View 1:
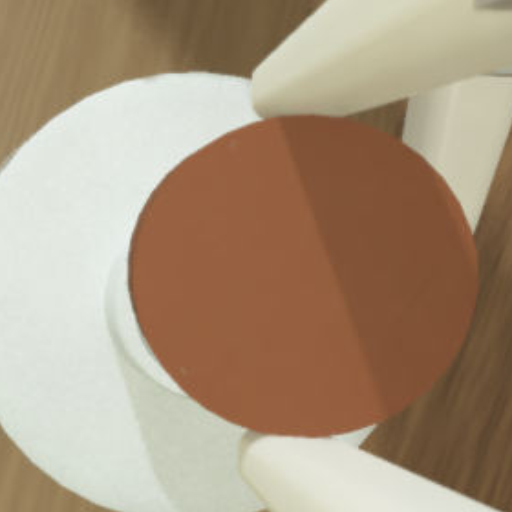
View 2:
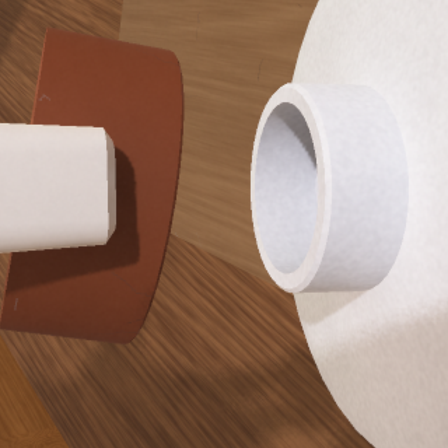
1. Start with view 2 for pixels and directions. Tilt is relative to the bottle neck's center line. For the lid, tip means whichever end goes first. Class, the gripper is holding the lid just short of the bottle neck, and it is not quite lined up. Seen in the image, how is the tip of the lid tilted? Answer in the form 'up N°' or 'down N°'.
down 9°
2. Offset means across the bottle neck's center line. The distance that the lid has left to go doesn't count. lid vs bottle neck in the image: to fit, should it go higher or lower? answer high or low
high
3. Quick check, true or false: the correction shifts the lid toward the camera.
False
